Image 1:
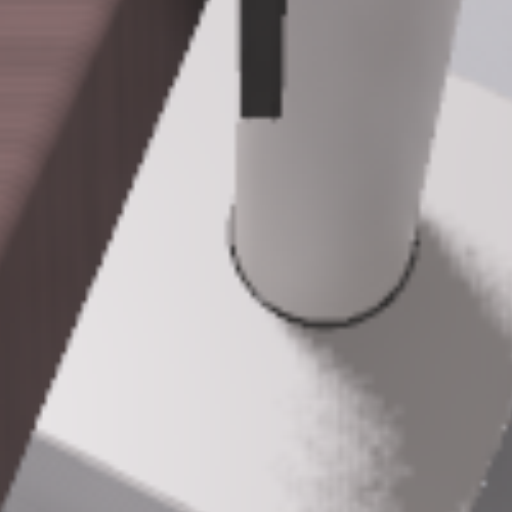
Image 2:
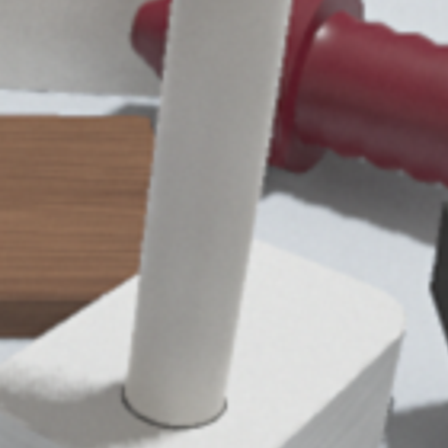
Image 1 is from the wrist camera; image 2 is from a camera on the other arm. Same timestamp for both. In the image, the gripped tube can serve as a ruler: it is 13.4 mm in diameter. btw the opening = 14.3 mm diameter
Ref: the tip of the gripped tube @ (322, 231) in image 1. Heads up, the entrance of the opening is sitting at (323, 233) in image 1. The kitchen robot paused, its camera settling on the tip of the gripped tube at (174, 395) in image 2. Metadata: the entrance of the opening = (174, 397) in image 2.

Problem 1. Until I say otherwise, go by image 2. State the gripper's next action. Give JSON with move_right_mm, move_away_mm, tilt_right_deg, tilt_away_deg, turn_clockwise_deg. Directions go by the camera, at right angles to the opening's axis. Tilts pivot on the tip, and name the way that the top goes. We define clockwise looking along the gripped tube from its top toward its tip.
{"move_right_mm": 0.0, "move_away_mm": 0.0, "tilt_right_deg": -1, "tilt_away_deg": 0, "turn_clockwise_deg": 0}
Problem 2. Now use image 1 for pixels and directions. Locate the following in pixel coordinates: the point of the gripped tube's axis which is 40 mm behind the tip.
(346, 31)
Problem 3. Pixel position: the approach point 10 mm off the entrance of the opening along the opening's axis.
(329, 192)
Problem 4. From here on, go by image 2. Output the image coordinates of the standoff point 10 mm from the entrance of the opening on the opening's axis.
(181, 334)
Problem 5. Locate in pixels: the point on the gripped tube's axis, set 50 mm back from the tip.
(225, 41)
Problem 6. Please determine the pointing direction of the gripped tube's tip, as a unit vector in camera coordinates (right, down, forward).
[-0.08, 0.86, 0.51]
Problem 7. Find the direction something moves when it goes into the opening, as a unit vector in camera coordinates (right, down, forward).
[-0.06, 0.86, 0.51]
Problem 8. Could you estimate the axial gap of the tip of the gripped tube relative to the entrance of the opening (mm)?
0 mm
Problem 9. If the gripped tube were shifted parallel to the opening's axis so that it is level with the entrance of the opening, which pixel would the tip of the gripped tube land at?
(174, 397)
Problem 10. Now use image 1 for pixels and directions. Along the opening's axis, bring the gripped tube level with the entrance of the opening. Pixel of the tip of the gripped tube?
(322, 233)
